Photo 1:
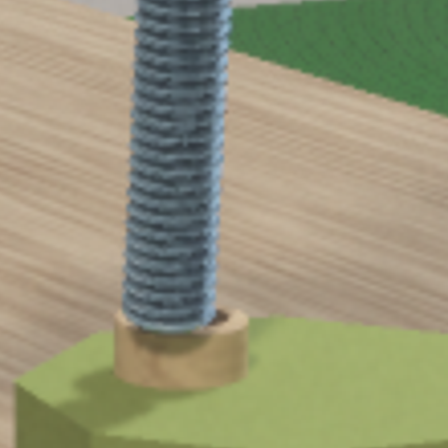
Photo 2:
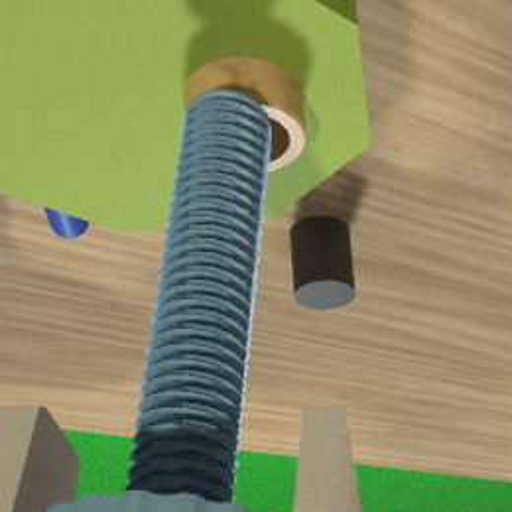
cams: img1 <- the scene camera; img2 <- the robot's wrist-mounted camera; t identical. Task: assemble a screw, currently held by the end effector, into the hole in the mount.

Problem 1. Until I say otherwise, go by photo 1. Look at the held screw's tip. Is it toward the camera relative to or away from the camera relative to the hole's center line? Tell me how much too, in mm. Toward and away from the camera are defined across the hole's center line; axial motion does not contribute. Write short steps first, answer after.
Photo 1: tip at (168, 314), hole at (181, 316)
Photo 2: tip at (229, 121), hole at (246, 140)
Let g be the gap along the axis, d the offset away from photo 1's camera, and s the offset to the right in photo 1
s ≈ -1.7 mm
In photo 1 it looks 0.3 mm out along the axis: 0.97 g + 0.24 d = 0.3
In photo 2 it looks -2.2 mm across the axis (right is positive): 0.5 d - 0.87 s = -2.2
Solving: g = 2.1 mm, d = -7.4 mm
So: 7.4 mm toward
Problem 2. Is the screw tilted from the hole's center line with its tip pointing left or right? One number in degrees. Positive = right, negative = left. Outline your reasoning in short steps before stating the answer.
Tip at (168, 314)
30 mm back along its center line: (179, 92)
If it were straight, that would be at (170, 78)
The difference has a component of 9.1 px right
At about 8.16 px/mm, that's 9.1 / 8.16 = 1.1 mm
Its tail end leans asin(1.1 / 30) = 2° that way, so its tip points left
So: -2
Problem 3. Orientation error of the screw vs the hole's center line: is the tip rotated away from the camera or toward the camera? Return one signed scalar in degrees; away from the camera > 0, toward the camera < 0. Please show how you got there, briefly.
If it were straight, the screw would be seen about 76° from end-on
It's seen about 65° from end-on
Its tail end leans 76 - 65 = 11° toward the camera, so its tip points away from the camera
So: 11
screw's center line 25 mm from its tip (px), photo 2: (210, 267)
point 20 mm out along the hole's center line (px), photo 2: (254, 263)
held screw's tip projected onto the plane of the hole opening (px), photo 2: (228, 108)
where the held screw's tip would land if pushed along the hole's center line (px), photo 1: (168, 330)
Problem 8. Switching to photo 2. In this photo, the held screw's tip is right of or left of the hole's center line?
left
